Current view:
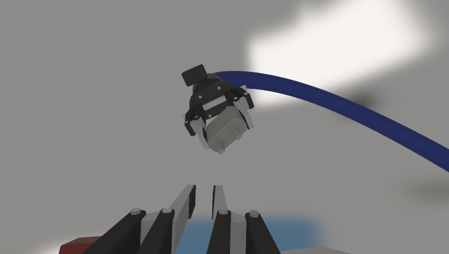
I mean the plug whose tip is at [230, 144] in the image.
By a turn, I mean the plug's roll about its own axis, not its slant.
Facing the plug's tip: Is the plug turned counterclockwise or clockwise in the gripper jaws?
Counterclockwise
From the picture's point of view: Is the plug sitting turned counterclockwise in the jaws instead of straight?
Yes
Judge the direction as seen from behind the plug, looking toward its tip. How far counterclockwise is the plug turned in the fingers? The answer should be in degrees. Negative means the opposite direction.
-20
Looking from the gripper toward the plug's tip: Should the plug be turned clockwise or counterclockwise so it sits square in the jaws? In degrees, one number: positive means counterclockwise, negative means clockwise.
20
